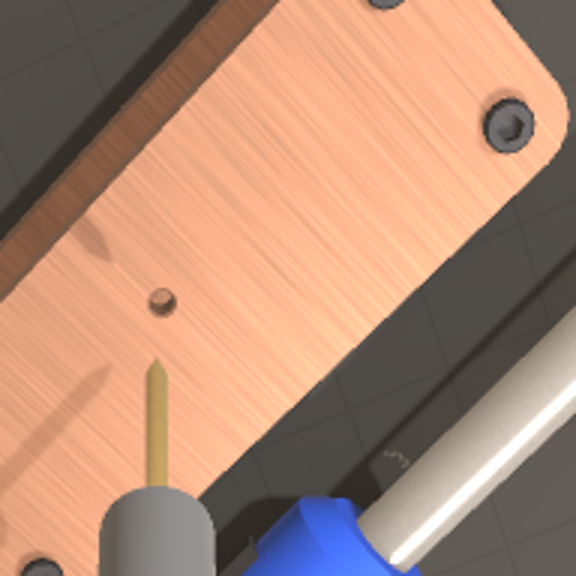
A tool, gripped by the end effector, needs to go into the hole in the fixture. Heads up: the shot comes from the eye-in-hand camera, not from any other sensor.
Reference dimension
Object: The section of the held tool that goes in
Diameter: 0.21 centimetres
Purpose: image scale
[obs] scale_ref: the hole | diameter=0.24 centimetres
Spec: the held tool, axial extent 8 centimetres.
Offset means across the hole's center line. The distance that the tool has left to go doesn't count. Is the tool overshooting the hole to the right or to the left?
left

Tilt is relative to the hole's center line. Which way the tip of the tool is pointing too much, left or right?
It points too much to the right.

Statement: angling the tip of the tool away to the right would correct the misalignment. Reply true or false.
false

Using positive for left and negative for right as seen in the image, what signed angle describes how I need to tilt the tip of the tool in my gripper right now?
3.3°

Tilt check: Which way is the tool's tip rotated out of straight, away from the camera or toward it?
The tip is rotated 9.4° toward the camera.

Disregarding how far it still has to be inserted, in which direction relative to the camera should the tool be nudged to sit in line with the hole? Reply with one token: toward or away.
toward

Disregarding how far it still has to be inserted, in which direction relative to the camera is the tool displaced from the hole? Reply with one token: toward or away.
away

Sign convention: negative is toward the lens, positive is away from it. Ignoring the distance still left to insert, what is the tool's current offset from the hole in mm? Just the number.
2.4
